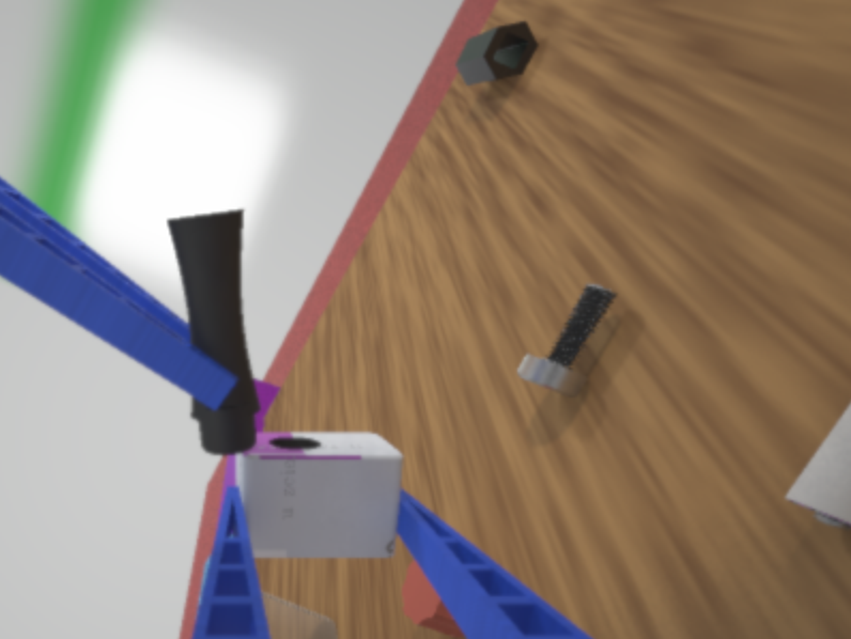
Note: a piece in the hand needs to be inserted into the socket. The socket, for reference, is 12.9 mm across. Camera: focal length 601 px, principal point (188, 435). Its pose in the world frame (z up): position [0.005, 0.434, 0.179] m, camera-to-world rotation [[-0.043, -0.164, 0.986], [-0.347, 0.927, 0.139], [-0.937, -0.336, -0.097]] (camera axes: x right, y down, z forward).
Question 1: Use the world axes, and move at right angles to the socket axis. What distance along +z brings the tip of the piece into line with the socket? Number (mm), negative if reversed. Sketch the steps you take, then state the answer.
Move right ≈ 15.3 mm, along [-0.17, -0.33, -0.93]
Move to the far side ≈ 14.8 mm, along [0.98, -0.14, -0.13]
z: 15.3 × -0.93 + 14.8 × -0.13 = -16.2 mm
Answer: -16.2
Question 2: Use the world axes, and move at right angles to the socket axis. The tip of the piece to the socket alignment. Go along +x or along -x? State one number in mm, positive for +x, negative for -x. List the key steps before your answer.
Move right ≈ 15.3 mm, along [-0.17, -0.33, -0.93]
Move to the far side ≈ 14.8 mm, along [0.98, -0.14, -0.13]
x: 15.3 × -0.17 + 14.8 × 0.98 = 11.9 mm
Answer: +11.9
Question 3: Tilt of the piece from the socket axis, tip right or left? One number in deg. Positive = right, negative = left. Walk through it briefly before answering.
Tip at (229, 444)
30 mm back along its center line: (215, 311)
If it were straight, that would be at (231, 308)
The difference has a component of 15.0 px left
At about 4.78 px/mm, that's 15.0 / 4.78 = 3.1 mm
Its rear end leans asin(3.1 / 30) = 6° that way, so its tip points right
Answer: +6
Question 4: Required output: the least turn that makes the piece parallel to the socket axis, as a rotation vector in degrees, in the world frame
[7, 2, 7]
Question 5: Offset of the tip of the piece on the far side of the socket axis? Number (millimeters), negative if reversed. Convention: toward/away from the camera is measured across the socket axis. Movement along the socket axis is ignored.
-14.8
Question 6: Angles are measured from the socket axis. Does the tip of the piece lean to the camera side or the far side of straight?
It leans to the far side, by 9°.
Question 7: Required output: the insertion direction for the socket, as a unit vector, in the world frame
[0.08, 0.93, -0.35]
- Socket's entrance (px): (295, 443)
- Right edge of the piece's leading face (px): (255, 442)
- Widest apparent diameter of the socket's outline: 53 px
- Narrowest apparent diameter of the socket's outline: 13 px
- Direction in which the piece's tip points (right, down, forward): [0.12, 0.92, 0.37]
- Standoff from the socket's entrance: 3.0 mm
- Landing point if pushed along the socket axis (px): (229, 457)
